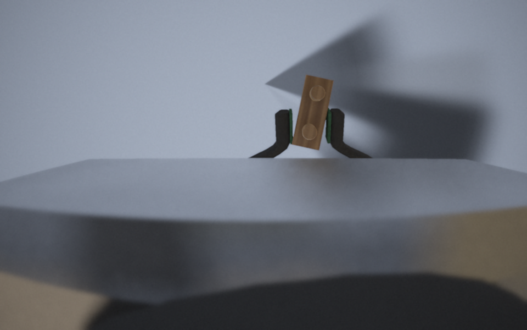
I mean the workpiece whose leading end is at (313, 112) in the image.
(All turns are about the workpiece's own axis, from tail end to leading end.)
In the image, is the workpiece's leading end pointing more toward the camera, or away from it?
Toward
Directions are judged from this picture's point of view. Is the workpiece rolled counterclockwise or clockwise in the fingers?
Clockwise
